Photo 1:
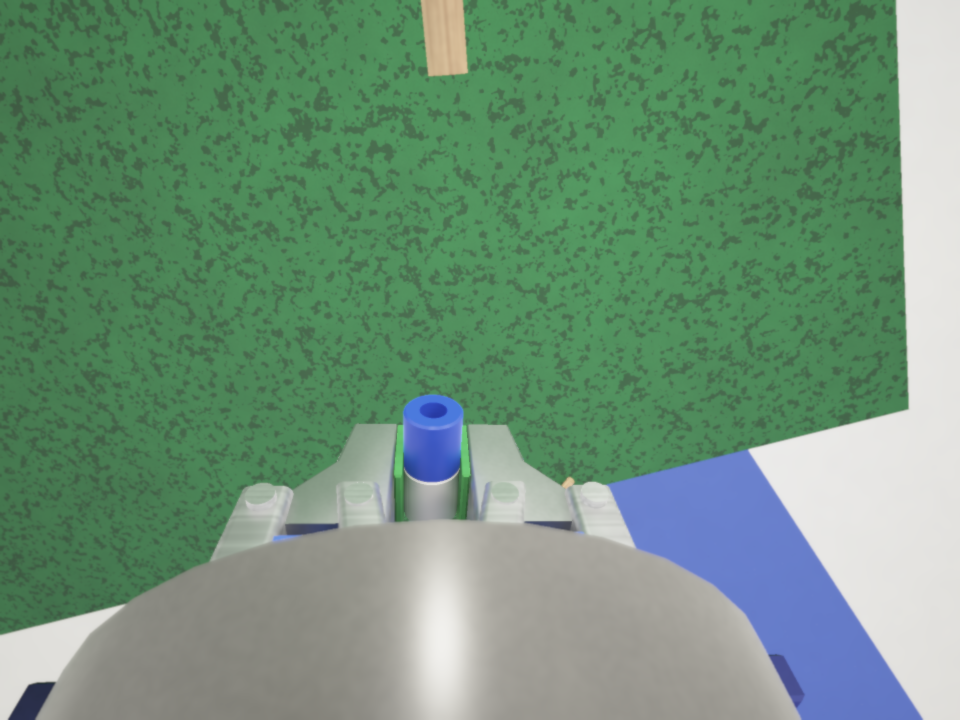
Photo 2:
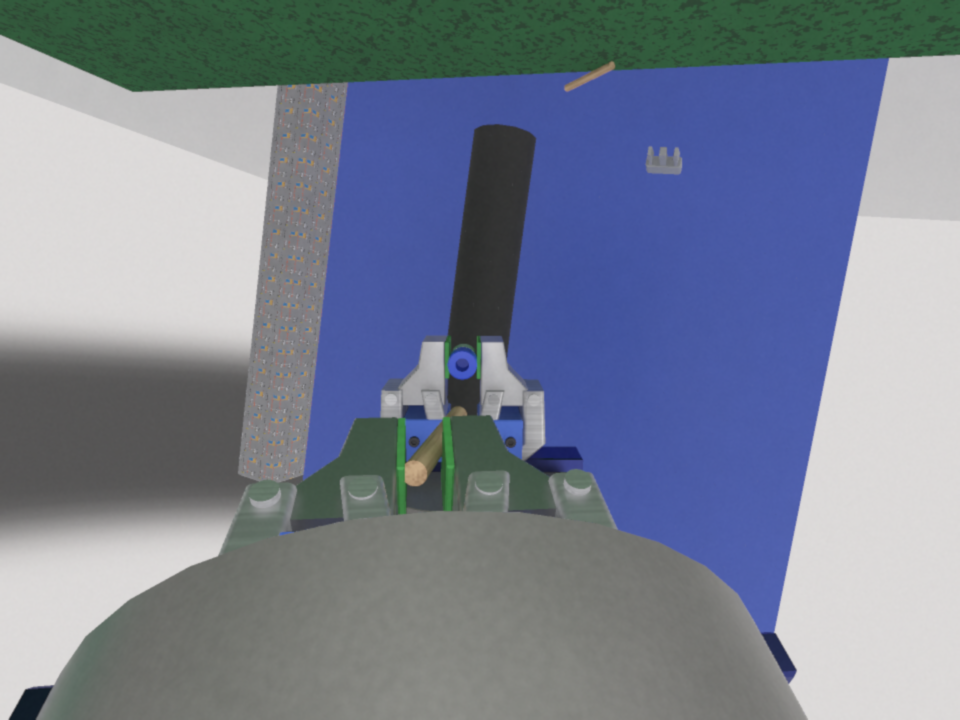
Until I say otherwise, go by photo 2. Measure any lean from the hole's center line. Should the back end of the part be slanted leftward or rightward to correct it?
It should be slanted rightward.
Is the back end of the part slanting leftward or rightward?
It slants leftward.
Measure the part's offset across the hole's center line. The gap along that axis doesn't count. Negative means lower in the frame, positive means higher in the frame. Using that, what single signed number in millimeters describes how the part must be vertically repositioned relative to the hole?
+6 mm
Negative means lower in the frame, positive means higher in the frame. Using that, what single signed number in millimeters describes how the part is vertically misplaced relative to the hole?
-6 mm
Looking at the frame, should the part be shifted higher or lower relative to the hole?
Higher
